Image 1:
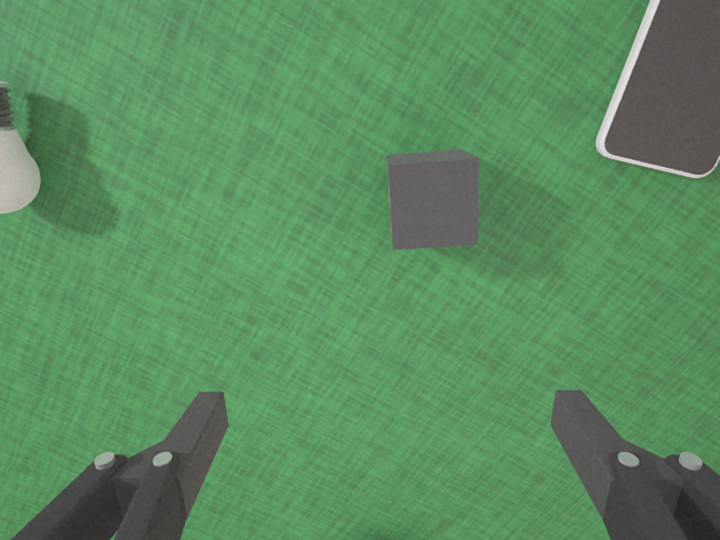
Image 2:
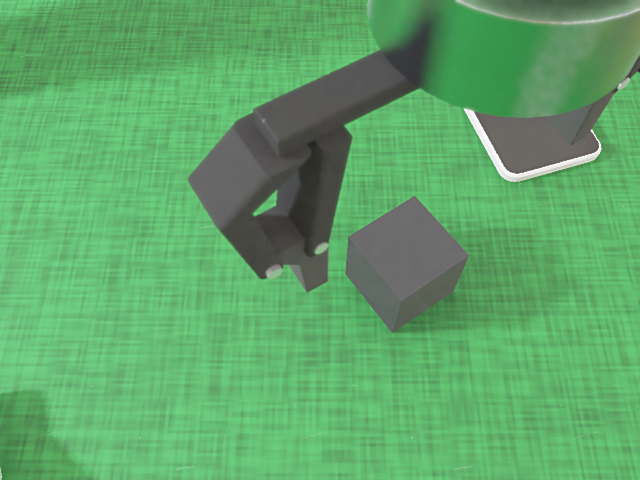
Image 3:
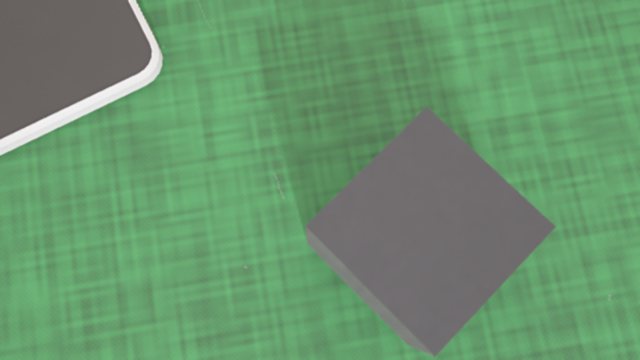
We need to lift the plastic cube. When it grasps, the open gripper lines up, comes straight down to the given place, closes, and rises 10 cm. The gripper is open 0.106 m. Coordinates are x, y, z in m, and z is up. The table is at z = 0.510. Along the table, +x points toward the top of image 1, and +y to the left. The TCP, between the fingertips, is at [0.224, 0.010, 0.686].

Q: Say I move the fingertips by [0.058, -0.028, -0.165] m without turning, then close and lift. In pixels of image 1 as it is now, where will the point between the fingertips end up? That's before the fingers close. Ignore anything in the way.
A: [426, 161]

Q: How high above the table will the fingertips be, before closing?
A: 0.011 m

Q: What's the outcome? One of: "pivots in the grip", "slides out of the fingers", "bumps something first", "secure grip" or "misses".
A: secure grip
